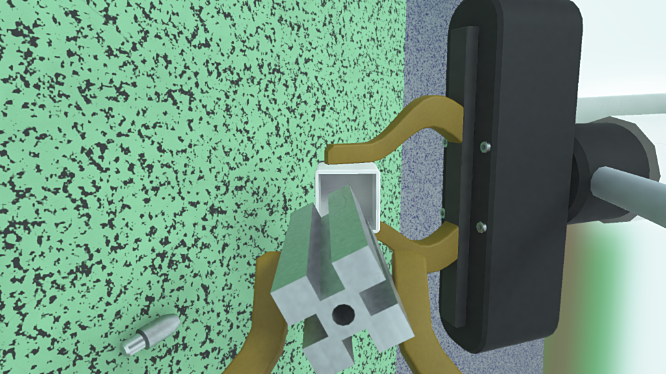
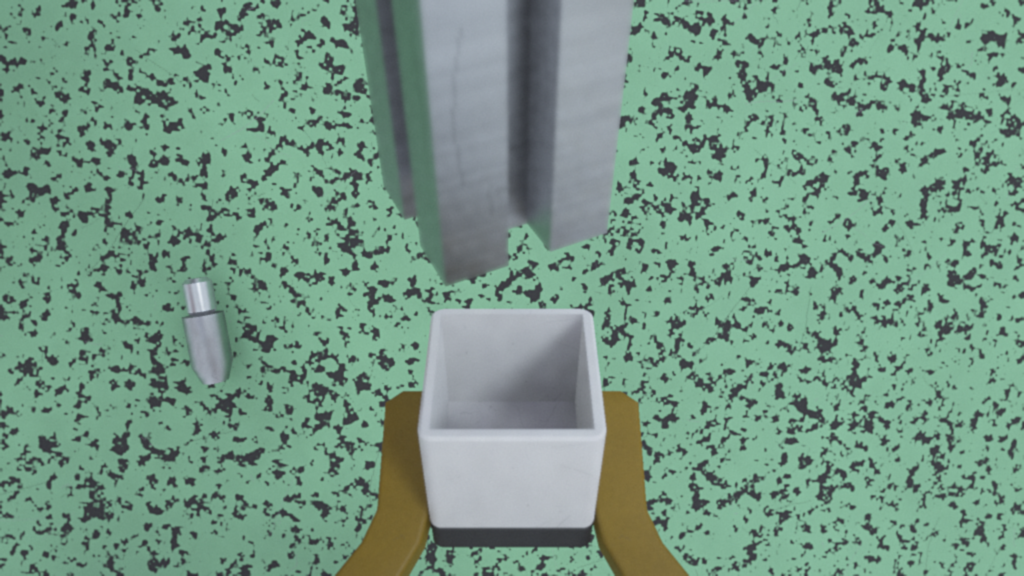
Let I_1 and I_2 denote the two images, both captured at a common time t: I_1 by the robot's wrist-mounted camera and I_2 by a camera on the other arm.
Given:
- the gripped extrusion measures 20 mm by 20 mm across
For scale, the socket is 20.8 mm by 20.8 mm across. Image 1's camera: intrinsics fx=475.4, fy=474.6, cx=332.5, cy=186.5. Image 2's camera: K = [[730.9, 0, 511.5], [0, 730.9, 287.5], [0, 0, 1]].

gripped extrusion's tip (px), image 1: (334, 225)
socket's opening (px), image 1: (347, 202)
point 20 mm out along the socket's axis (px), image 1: (348, 215)
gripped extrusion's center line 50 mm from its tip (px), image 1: (340, 287)
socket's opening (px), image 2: (512, 367)
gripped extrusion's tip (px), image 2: (491, 208)
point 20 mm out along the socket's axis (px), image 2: (512, 253)
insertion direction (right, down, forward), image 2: [0.00, 0.74, 0.67]
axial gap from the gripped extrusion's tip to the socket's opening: 23.4 mm
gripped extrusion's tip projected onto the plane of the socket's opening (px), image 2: (494, 344)
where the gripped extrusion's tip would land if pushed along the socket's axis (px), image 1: (335, 209)

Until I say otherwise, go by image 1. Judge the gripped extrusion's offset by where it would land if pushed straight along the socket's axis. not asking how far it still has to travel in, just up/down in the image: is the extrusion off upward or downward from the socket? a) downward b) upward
a

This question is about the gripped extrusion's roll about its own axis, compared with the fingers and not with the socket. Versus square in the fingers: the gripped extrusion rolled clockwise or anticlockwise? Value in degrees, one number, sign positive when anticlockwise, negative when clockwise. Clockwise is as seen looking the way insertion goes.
26

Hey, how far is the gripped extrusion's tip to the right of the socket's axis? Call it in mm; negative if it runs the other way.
-4.4

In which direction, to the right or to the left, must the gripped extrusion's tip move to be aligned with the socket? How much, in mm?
right, 4.4 mm

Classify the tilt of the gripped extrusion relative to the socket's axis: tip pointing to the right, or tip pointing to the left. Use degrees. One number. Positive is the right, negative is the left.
-2

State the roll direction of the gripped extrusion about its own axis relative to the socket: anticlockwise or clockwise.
anticlockwise

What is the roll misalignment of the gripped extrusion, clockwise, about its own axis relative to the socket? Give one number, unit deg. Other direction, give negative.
-26
